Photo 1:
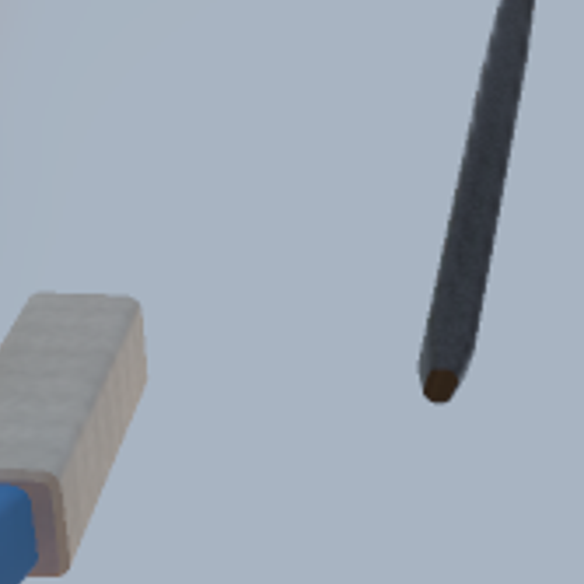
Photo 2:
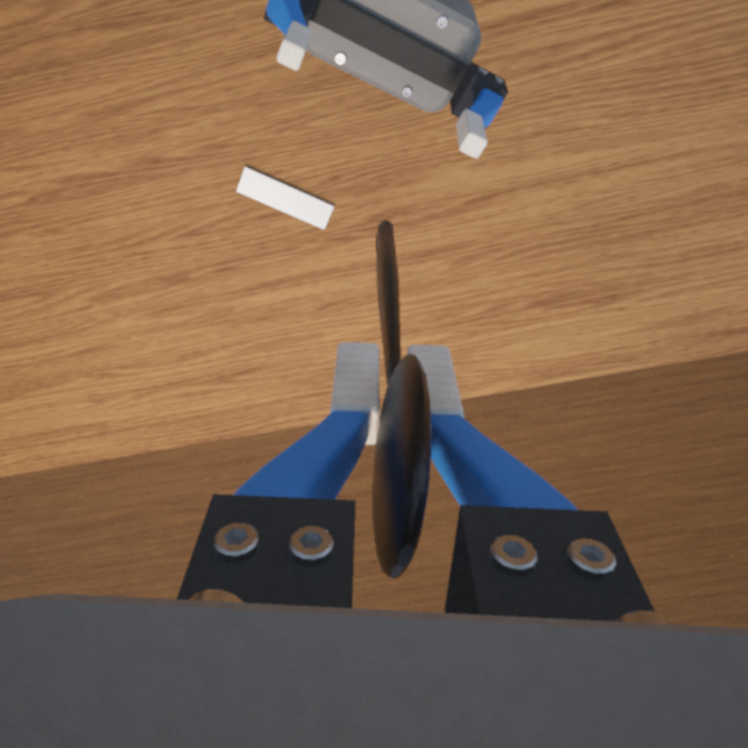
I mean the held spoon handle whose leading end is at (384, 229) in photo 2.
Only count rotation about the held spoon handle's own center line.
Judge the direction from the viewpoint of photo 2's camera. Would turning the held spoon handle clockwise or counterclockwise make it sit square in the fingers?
Counterclockwise

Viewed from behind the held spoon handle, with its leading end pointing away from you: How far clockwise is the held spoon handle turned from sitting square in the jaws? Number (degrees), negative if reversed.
10

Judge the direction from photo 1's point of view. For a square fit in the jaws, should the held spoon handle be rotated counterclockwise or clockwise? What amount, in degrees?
10° clockwise
